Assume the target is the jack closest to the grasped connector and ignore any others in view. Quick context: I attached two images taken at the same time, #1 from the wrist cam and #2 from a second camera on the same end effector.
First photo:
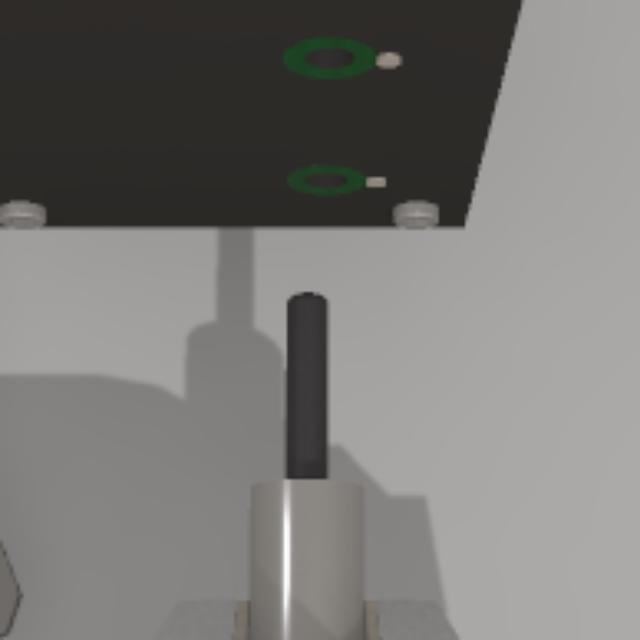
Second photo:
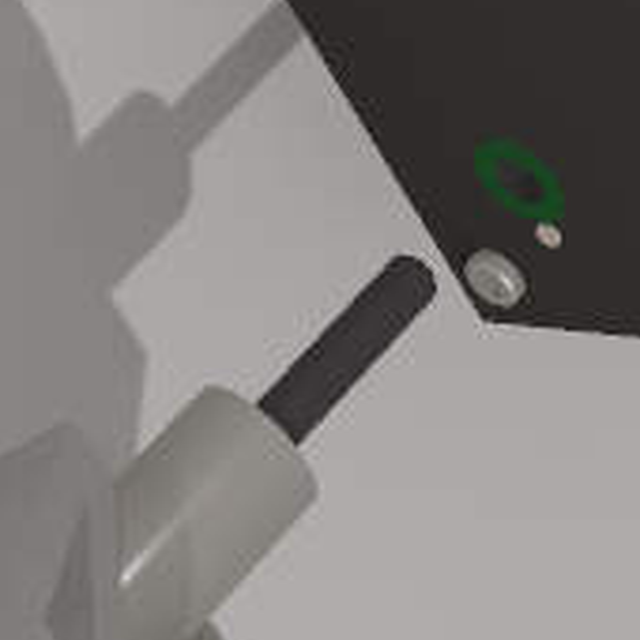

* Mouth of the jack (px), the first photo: (326, 180)
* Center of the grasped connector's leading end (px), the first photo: (307, 296)
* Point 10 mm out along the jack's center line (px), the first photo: (326, 276)
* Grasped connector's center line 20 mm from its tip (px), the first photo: (307, 509)
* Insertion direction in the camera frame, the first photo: [0.00, -0.91, 0.42]
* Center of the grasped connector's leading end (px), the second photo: (419, 271)
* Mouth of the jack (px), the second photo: (519, 181)
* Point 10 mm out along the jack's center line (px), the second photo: (443, 270)
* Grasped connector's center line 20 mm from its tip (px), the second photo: (238, 465)
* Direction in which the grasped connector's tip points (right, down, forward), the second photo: [0.68, -0.56, 0.48]
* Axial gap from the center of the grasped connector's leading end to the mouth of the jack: 12 mm
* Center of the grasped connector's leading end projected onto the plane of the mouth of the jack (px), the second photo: (513, 162)
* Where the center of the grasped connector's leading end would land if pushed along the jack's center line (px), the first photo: (307, 178)

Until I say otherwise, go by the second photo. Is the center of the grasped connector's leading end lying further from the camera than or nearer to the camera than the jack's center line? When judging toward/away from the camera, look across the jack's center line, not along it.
Nearer

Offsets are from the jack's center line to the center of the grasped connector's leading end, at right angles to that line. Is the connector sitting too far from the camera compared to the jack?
No

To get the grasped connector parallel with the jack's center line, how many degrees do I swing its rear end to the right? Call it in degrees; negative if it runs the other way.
2

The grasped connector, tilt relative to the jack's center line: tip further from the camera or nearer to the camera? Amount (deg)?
3° nearer

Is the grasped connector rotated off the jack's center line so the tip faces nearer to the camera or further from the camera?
Nearer
